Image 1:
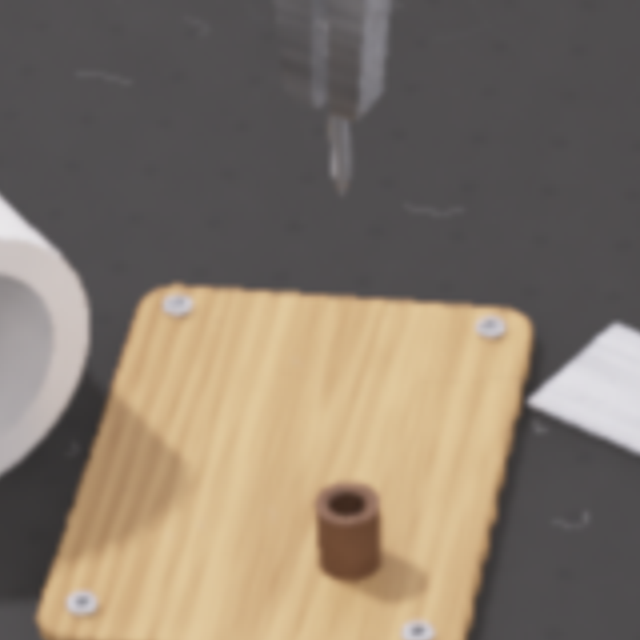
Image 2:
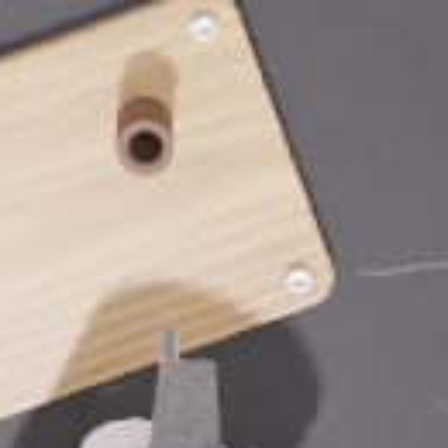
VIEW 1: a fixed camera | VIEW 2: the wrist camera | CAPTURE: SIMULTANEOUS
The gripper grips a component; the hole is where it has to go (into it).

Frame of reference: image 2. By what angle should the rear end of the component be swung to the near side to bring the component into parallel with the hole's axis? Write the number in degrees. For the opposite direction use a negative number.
-0.2
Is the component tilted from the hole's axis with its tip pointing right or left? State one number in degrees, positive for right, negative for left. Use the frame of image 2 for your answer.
-0.3
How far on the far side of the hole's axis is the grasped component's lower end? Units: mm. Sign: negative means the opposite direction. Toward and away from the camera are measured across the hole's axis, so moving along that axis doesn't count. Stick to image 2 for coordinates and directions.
-2.0
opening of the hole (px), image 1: (347, 502)
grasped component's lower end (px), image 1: (342, 195)
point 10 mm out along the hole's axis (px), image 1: (344, 440)
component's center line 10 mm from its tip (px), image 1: (339, 126)
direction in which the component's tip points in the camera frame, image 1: [0.11, 0.73, 0.67]
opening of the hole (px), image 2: (145, 148)
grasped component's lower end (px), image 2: (166, 320)
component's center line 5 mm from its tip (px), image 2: (168, 346)
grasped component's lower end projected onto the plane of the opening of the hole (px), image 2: (154, 134)
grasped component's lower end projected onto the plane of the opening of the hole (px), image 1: (357, 513)
